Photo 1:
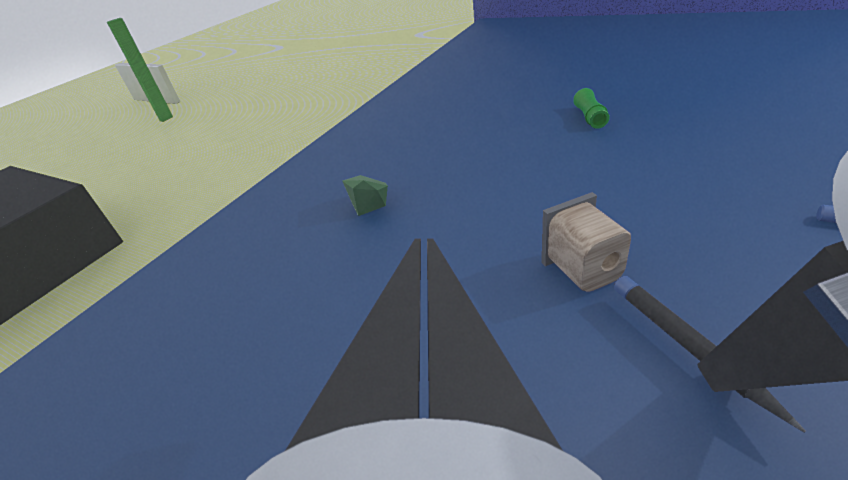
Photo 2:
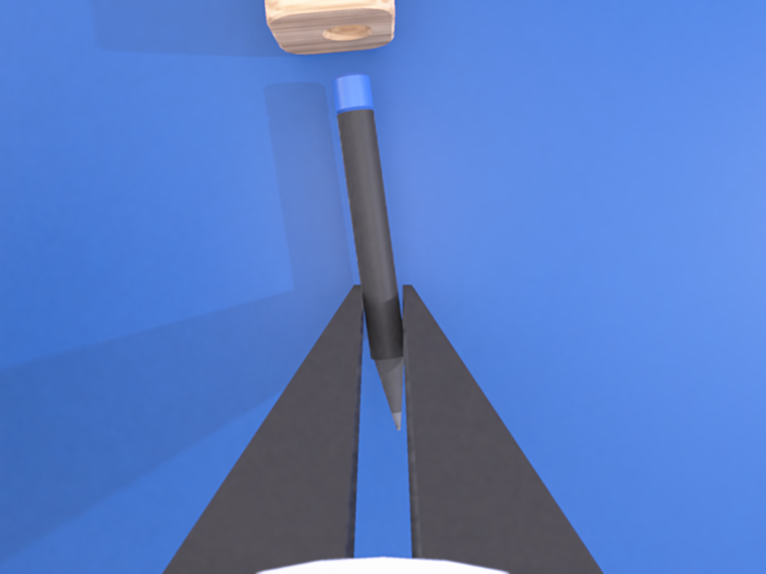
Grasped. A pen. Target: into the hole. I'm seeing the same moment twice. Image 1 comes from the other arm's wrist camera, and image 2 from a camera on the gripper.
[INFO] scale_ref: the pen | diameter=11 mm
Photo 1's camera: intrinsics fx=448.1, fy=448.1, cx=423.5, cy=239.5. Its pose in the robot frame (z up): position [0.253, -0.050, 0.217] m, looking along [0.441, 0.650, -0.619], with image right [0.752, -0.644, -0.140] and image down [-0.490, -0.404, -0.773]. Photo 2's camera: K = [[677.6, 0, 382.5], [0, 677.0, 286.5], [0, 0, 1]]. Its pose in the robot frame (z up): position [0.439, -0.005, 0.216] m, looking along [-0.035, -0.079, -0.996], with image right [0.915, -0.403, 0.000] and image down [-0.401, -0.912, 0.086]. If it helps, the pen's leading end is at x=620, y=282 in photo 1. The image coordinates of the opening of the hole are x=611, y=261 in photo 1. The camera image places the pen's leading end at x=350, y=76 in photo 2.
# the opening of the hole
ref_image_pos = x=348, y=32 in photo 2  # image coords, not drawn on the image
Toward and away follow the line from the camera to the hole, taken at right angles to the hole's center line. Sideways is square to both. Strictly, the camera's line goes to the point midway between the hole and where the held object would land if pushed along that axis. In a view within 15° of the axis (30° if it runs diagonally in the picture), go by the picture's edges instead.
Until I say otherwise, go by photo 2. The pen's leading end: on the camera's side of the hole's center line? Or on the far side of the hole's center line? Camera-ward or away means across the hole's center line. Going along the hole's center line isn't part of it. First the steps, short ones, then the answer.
Photo 2: leading end at x=350, y=76, hole at x=348, y=32
Photo 1: leading end at x=620, y=282, hole at x=611, y=261
Let g be the gap along the axis, d the offset away from photo 2's camera, and s the offset to the right in photo 2
s ≈ -0.6 mm
In photo 2 it looks 11.9 mm out along the axis: 0.96 g + 0.27 d = 11.9
In photo 1 it looks 6.2 mm across the axis (down is positive): 0.65 d - 0.76 s = 6.2
Solving: g = 9.9 mm, d = 8.8 mm
So: far side
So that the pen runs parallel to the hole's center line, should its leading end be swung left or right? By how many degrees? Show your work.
Leading end at x=350, y=76
50 mm back along its center line: x=373, y=246
If it were straight, that would be at x=365, y=247
The difference has a component of 8.6 px right
At about 3.35 px/mm, that's 8.6 / 3.35 = 2.6 mm
Its back end leans asin(2.6 / 50) = 3° that way, so its leading end points left
So: right, 3°
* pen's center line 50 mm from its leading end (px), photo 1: x=691, y=339
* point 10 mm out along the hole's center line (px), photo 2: x=351, y=69
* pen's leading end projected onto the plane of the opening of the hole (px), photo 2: x=347, y=41
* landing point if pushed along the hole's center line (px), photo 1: x=608, y=272
